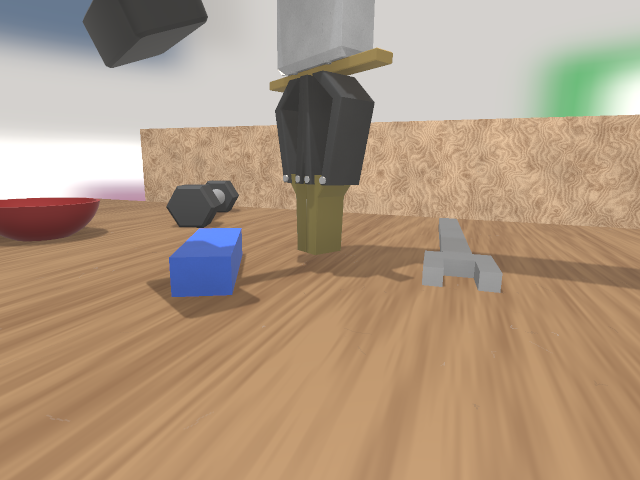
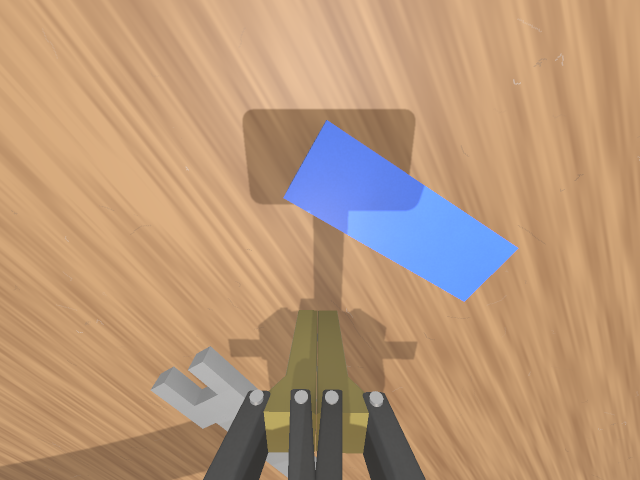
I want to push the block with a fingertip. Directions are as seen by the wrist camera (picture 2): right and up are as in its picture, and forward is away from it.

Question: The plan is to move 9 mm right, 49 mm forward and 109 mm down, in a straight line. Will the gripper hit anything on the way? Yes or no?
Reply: No

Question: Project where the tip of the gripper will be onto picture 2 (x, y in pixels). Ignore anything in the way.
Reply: (330, 457)

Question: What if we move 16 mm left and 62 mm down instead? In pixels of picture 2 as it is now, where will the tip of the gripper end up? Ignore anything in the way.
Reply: (286, 446)

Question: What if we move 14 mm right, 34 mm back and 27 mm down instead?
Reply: (351, 424)

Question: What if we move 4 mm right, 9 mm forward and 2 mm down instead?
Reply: (325, 325)

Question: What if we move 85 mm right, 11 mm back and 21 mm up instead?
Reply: (492, 291)
